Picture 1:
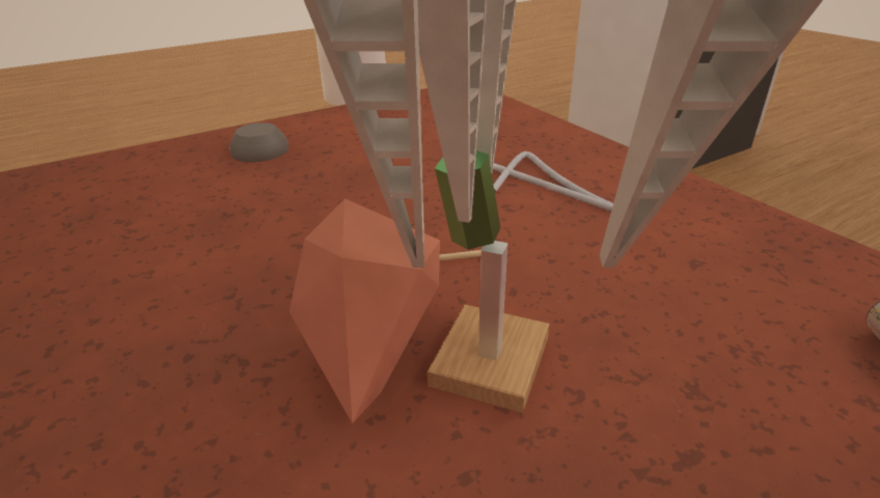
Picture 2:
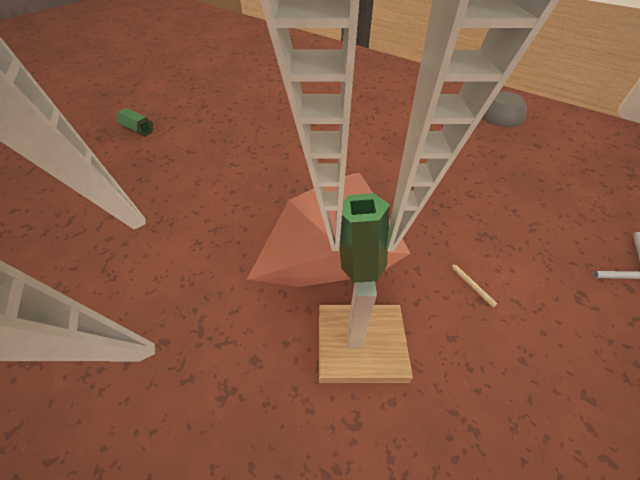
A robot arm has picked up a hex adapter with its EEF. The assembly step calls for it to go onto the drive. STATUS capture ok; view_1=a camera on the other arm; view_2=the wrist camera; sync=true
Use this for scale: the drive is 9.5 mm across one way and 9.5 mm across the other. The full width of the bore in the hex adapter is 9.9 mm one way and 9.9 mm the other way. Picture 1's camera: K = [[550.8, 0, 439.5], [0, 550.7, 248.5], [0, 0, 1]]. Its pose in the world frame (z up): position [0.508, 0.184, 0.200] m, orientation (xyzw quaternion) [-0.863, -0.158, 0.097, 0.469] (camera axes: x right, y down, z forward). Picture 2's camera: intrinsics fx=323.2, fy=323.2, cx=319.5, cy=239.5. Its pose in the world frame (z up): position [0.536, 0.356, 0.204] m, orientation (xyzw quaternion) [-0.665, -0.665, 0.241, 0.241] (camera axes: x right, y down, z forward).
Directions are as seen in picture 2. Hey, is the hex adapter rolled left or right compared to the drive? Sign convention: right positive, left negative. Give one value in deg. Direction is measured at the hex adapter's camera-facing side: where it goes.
0
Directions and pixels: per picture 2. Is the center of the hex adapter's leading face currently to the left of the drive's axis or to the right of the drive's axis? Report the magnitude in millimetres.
2.5 mm left
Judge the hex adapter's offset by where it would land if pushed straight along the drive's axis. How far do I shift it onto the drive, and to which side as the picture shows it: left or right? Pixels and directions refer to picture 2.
2.5 mm to the right
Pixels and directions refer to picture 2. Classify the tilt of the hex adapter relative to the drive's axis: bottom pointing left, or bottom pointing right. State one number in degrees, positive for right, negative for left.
8
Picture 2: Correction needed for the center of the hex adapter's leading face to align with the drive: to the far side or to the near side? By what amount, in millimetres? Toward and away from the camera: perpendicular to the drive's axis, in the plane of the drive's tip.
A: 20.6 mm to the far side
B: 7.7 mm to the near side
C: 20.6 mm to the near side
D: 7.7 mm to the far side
B
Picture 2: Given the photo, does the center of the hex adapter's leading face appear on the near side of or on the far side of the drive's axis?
Far side
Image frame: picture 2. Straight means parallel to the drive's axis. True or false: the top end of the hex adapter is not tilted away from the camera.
False
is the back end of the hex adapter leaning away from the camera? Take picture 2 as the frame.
yes
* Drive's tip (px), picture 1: (494, 246)
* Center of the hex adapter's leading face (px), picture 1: (476, 235)
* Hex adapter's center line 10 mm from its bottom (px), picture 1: (472, 215)
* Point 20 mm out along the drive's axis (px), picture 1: (496, 205)
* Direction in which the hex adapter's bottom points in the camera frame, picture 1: [0.20, 0.80, 0.56]
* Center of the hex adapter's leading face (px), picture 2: (364, 267)
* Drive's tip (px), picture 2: (365, 286)
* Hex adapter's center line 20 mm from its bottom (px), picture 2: (363, 235)
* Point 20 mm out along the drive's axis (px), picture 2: (370, 262)
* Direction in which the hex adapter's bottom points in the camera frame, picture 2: [0.10, 0.75, 0.66]
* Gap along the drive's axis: 4.4 mm
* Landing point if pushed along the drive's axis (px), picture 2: (363, 272)
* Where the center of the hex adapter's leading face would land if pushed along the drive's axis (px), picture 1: (476, 244)
